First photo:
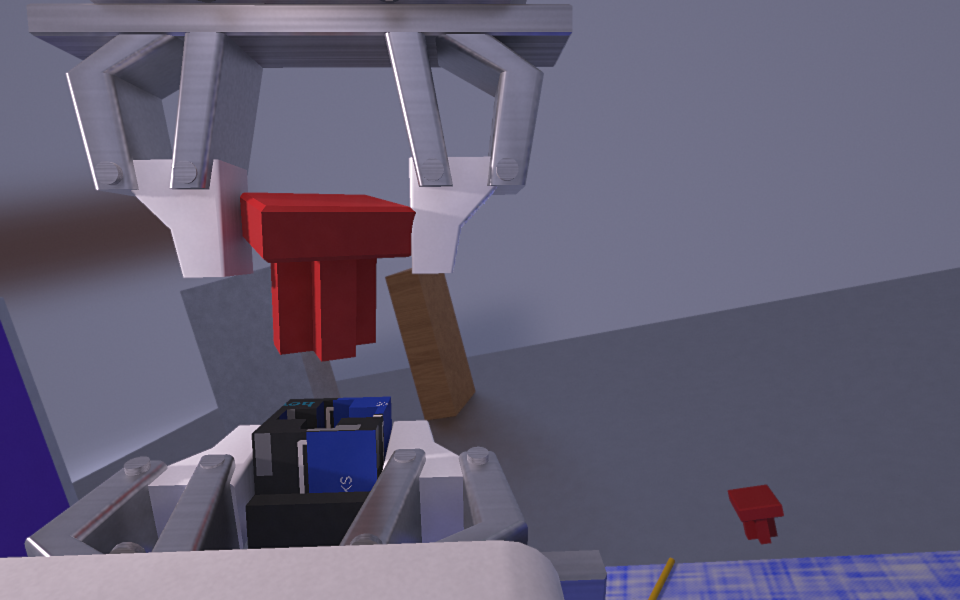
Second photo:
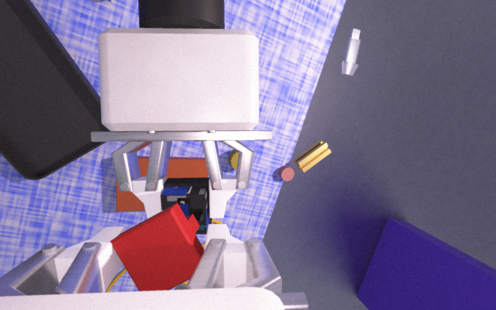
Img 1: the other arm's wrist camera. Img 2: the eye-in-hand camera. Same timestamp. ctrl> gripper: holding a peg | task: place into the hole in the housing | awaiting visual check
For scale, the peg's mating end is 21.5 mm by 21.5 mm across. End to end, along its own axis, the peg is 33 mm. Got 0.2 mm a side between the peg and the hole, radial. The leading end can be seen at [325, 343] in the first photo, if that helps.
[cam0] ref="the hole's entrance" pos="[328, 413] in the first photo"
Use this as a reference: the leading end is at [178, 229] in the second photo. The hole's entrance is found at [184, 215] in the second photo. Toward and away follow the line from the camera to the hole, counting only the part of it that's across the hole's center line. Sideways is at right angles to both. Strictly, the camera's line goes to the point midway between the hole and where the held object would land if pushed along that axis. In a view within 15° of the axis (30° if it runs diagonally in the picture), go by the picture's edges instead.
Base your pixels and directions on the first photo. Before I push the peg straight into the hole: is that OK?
Not yet. Swing the peg's tail end 10 degrees away from the camera, pivoting on its leading end. Turn it 29 degrees clockwise, as seen from its tail end. Then guide it straight in.
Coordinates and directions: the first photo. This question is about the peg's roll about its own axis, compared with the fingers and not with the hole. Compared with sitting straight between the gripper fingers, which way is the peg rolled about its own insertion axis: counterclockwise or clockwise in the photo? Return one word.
counterclockwise
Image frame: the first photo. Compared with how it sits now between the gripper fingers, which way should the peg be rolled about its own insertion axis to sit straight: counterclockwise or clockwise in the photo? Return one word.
clockwise
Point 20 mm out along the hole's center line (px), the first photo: [324, 328]
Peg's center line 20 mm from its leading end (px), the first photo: [324, 258]
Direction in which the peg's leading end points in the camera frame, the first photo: [-0.06, 0.96, 0.26]
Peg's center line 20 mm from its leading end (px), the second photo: [167, 244]
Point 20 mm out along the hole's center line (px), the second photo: [177, 232]
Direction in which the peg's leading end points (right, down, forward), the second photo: [0.01, -0.08, 1.00]
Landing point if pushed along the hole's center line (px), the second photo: [184, 215]
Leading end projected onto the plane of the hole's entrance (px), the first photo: [328, 413]
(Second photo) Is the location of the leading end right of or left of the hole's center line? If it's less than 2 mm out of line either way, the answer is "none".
none
